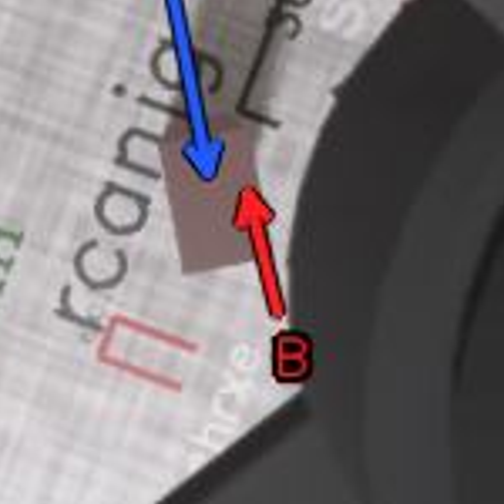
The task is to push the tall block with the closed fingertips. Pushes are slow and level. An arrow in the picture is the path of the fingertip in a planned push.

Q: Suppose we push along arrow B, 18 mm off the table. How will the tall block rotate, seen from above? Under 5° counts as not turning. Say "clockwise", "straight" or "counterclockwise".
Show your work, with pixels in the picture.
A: The push goes from [277, 313] to [248, 194].
In the picture, it goes mostly up.
The center of mass is at [209, 178]. Projected to the push's height, it's at [206, 167].
The push's line passes right of the center of mass.
Pushing up, right of the center of mass, turns it counterclockwise.
Answer: counterclockwise
